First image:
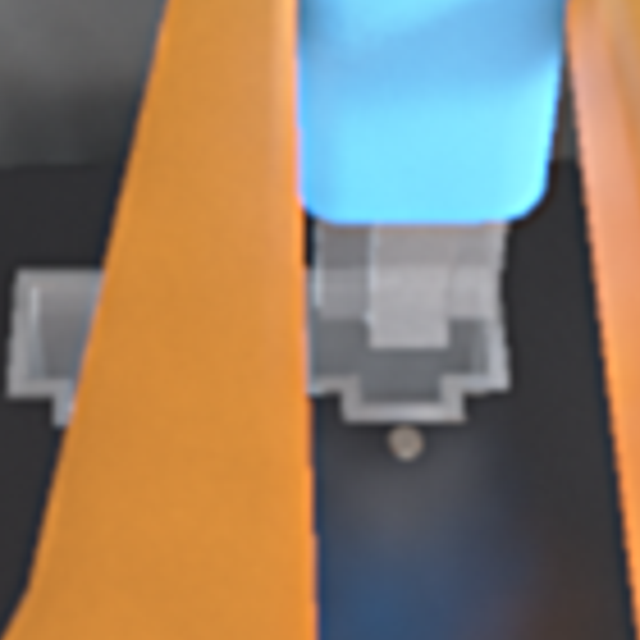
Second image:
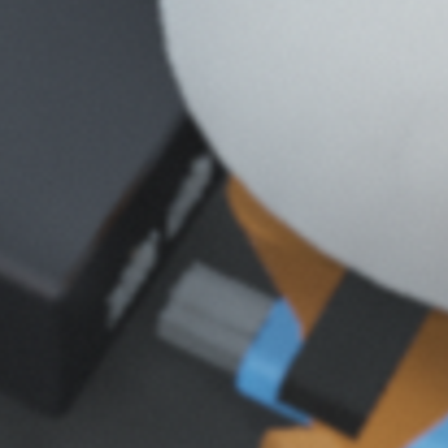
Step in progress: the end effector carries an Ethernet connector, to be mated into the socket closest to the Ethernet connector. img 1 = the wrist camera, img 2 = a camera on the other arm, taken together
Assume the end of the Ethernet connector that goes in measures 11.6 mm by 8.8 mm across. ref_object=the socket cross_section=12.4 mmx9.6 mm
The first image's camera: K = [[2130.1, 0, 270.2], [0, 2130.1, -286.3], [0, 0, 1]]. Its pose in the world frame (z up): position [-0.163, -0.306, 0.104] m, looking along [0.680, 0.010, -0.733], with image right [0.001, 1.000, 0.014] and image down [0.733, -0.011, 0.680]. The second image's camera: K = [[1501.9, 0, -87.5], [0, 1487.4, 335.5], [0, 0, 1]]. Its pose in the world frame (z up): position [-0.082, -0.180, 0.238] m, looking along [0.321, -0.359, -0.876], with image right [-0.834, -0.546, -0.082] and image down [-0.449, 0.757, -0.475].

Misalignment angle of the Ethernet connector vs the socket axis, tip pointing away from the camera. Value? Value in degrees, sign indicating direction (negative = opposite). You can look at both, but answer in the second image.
0

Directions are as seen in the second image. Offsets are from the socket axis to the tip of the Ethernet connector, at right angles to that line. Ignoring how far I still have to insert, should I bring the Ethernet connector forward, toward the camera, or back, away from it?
I should bring it back.

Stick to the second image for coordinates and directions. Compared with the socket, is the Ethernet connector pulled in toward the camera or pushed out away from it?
Pulled in
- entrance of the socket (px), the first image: [397, 328]
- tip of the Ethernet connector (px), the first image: [403, 277]
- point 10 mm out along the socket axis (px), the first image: [403, 248]
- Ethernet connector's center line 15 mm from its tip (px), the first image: [412, 144]
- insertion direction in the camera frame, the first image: [0.00, 0.73, 0.68]
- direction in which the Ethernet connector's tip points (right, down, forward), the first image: [0.00, 0.74, 0.68]
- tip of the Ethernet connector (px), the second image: [175, 298]
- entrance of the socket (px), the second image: [132, 280]
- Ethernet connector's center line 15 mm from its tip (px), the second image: [259, 340]
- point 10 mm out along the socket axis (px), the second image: [186, 307]
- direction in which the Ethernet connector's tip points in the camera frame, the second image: [-0.83, -0.45, 0.32]
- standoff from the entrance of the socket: 7.9 mm
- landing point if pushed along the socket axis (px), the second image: [132, 277]
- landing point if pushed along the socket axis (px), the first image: [398, 339]
